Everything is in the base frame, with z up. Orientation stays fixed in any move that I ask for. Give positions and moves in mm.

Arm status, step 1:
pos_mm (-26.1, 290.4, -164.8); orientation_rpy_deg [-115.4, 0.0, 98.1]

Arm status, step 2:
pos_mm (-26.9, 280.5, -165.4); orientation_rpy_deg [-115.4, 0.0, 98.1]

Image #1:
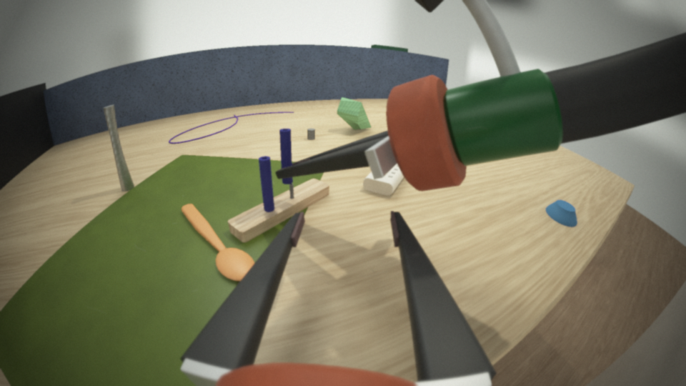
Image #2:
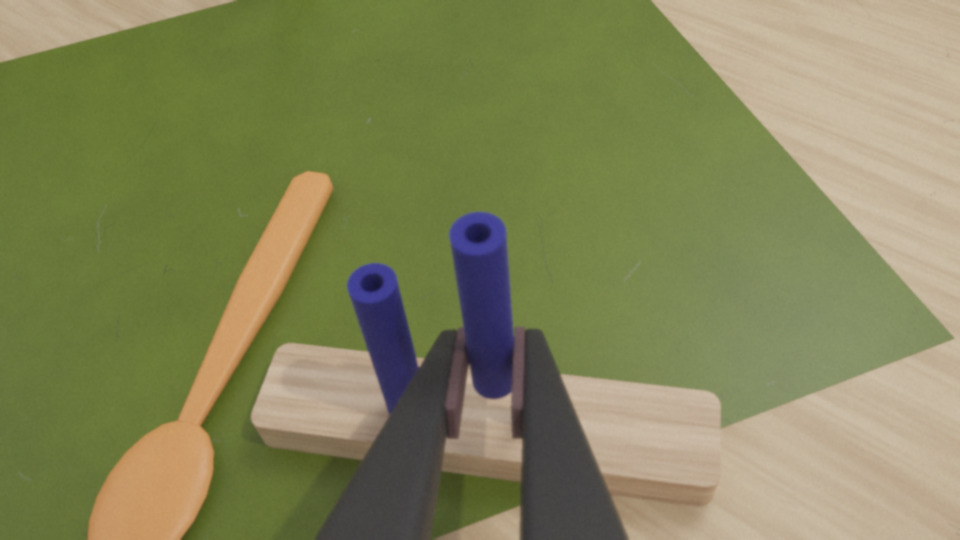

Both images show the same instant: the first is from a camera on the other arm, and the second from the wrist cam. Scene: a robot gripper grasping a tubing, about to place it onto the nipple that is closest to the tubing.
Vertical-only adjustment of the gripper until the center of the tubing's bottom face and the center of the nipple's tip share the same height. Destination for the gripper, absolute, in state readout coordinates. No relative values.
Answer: (-26.9, 280.5, -170.0)
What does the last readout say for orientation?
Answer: [-115.4, 0.0, 98.1]
